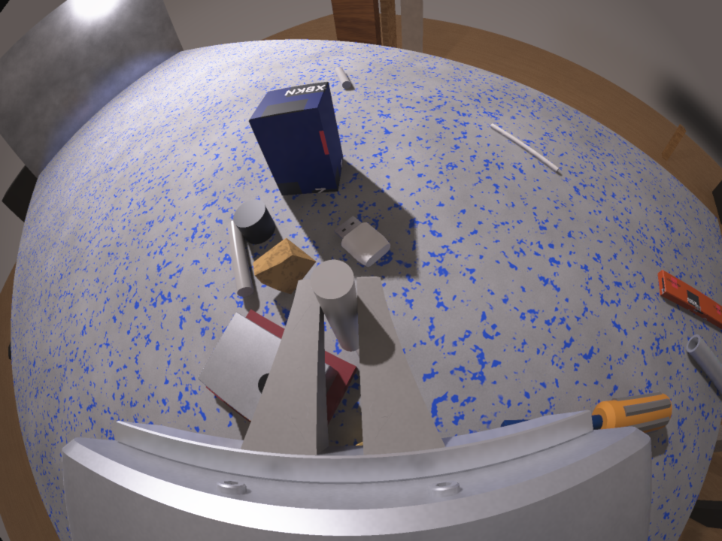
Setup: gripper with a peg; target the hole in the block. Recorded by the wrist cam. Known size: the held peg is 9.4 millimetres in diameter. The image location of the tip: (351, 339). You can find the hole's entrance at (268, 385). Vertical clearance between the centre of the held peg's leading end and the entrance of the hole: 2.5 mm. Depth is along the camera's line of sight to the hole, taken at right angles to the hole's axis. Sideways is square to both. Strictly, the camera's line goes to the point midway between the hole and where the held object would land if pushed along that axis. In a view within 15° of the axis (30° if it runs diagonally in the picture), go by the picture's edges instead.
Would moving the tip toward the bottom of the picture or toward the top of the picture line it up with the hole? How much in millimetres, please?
Down, 32.0 mm

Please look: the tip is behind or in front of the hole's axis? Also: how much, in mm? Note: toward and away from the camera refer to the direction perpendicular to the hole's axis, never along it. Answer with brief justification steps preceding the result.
Tip at (351, 339), hole at (268, 385)
Gap along the axis ≈ 2.5 mm
Pushed straight in, it lands at (351, 341)
Its miss has a component of 49.3 px toward the viewer
Scale that way ≈ 2.46 px/mm
Offset = 49.3 / 2.46 = 20.0 mm
Answer: In front, 20.0 mm

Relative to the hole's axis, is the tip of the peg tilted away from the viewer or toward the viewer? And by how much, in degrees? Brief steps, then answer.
If it were straight, the peg would be seen about 17° from end-on
It's seen about 15° from end-on
Its back end leans 17 - 15 = 2° toward the viewer, so its tip points away from the viewer
Answer: Away, 2°

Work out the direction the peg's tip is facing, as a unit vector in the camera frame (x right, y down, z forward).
[0.01, 0.46, 0.89]

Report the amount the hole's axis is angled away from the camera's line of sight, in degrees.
25°

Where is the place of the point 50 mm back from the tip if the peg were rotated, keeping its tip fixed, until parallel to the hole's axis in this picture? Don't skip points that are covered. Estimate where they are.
(317, 280)
